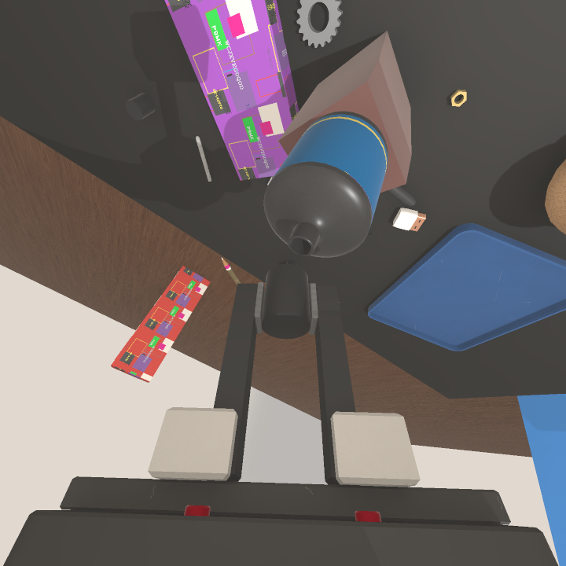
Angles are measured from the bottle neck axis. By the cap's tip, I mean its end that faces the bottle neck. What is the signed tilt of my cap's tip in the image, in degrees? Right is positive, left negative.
-17°
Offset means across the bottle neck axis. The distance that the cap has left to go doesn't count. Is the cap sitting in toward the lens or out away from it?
out
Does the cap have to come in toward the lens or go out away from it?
in
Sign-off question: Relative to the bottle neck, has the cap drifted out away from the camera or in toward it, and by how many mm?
Out away from the camera, 6.9 mm
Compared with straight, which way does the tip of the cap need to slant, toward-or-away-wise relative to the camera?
Toward the camera
